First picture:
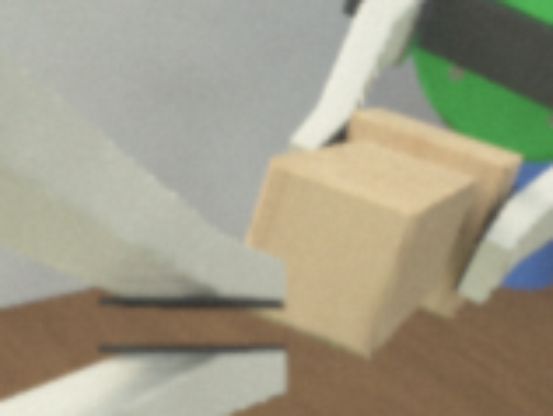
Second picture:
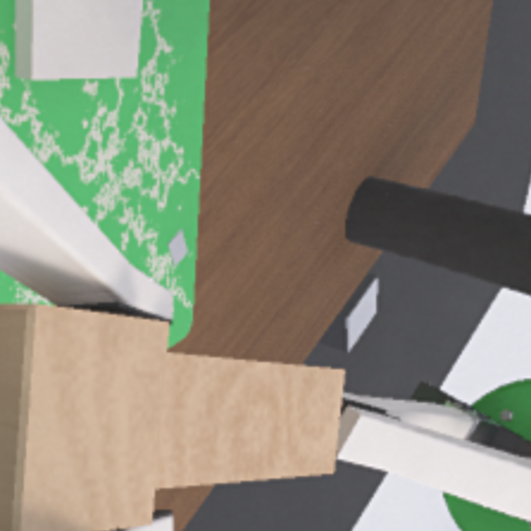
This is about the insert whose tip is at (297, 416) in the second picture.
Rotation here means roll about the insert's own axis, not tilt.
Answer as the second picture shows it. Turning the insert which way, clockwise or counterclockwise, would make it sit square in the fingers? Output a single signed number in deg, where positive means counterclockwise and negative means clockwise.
7
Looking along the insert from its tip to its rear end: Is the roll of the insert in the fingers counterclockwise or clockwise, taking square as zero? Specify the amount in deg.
counterclockwise, 7°
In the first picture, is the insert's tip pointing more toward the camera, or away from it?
toward
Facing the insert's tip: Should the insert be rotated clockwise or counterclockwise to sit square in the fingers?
clockwise
